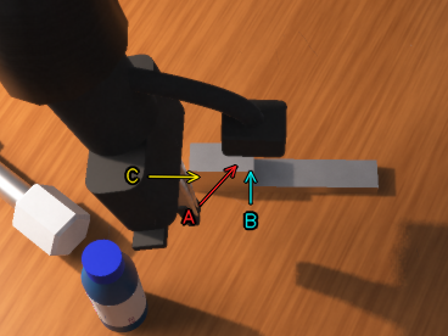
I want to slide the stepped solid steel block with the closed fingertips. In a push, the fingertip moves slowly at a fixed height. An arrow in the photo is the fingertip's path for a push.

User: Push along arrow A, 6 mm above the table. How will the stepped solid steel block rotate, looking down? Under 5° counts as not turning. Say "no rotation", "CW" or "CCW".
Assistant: CW
